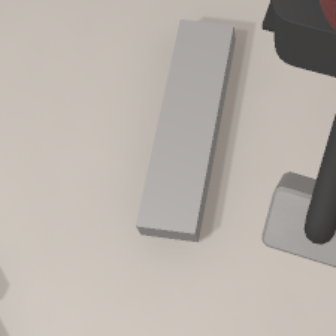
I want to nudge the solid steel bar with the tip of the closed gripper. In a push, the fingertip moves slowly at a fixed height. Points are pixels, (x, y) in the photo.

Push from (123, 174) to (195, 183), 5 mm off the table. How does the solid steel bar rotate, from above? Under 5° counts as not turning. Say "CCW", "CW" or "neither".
CCW
